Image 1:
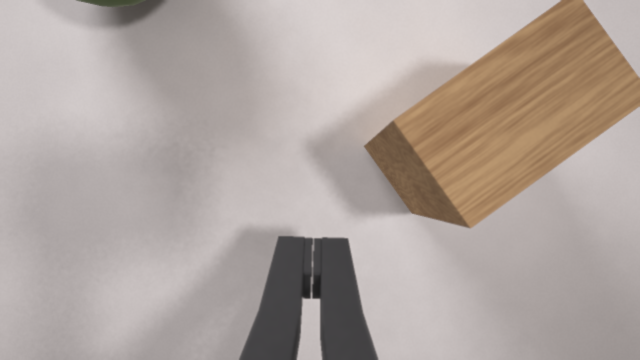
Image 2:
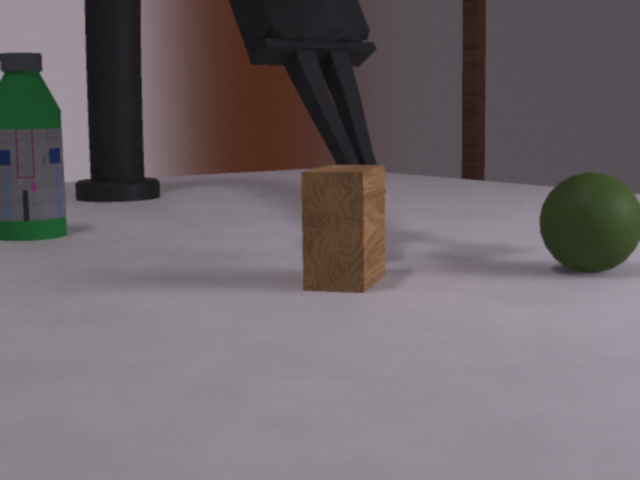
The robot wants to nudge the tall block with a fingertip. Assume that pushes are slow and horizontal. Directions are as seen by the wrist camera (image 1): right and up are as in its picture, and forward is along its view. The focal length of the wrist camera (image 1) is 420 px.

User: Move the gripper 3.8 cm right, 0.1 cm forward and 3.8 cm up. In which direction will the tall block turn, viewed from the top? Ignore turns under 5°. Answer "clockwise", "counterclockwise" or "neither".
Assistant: clockwise
